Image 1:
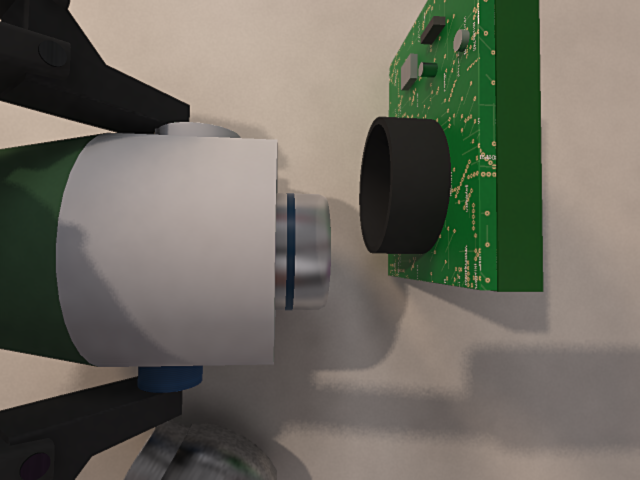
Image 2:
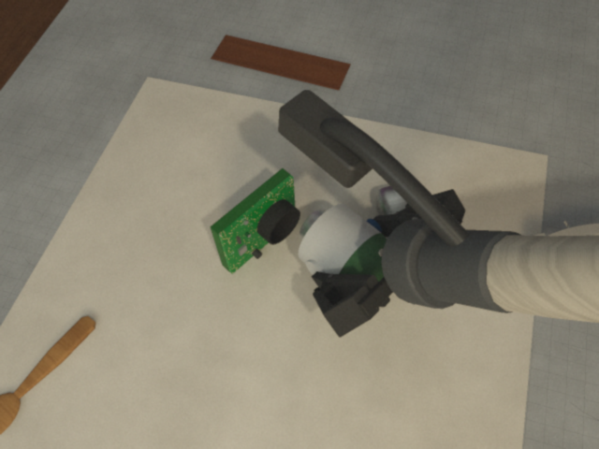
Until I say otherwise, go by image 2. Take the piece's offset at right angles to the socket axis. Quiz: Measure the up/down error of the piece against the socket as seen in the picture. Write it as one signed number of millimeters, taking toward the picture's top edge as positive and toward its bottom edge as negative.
+17.0 mm
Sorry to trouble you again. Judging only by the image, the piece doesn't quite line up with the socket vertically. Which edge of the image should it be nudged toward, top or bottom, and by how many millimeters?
Bottom, 17.0 mm
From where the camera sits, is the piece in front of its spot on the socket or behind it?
behind
